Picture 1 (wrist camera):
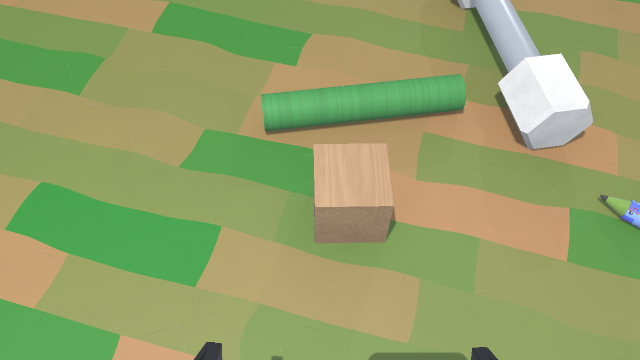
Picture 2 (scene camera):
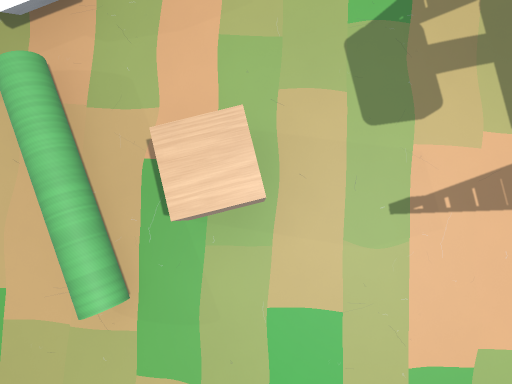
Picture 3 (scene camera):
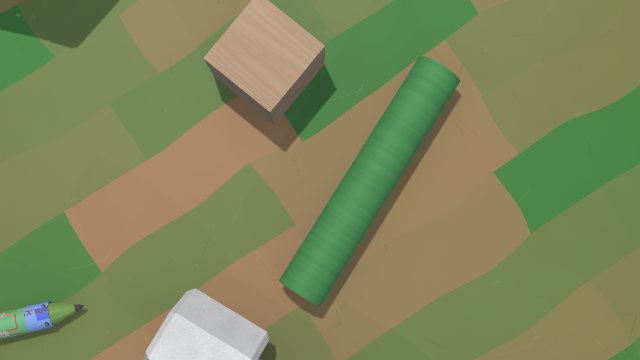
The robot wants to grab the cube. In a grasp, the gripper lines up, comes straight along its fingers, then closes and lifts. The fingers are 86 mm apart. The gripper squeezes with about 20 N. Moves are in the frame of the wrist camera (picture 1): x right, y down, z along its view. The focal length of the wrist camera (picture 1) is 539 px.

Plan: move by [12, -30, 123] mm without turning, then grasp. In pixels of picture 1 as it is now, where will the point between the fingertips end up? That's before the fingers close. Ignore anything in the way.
[356, 236]

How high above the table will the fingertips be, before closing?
21 mm

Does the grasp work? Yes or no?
No

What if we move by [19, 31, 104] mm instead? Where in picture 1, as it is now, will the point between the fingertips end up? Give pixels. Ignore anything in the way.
[372, 352]
